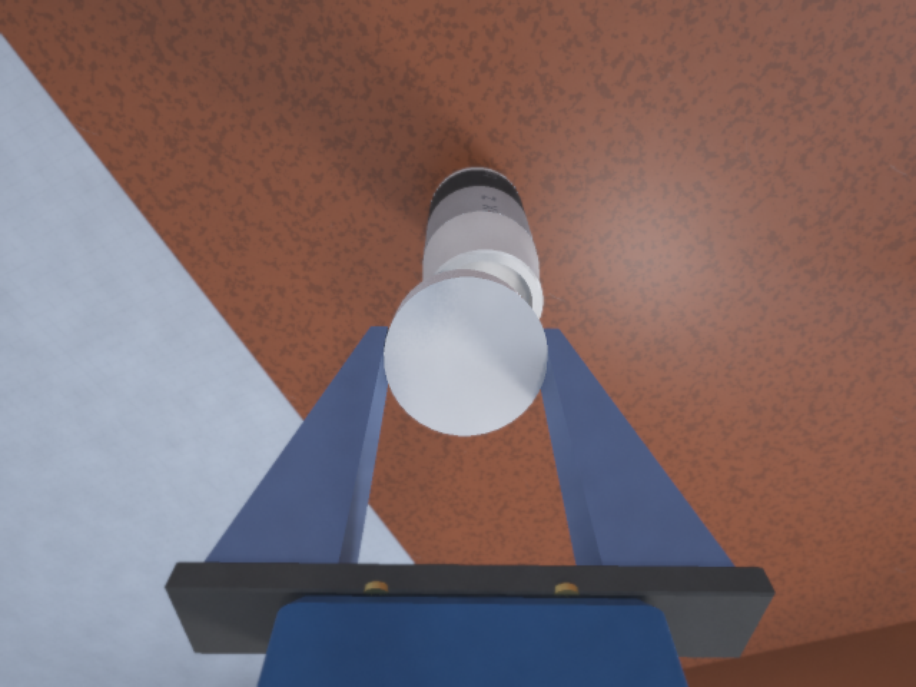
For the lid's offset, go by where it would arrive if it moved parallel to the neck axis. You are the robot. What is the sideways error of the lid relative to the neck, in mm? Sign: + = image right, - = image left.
-7.8 mm

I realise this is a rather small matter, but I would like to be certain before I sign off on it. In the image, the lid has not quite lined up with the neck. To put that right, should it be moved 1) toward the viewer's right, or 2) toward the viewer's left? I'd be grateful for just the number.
1

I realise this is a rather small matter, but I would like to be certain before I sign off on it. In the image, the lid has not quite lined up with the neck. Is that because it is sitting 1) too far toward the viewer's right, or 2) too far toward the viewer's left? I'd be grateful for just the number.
2

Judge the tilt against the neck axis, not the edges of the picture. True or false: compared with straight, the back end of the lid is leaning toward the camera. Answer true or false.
true

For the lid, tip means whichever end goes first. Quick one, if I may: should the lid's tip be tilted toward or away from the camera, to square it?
Toward

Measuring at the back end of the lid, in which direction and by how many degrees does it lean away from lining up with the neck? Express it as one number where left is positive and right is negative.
-3°

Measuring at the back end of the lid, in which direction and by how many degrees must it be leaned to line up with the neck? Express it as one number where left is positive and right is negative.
+3°
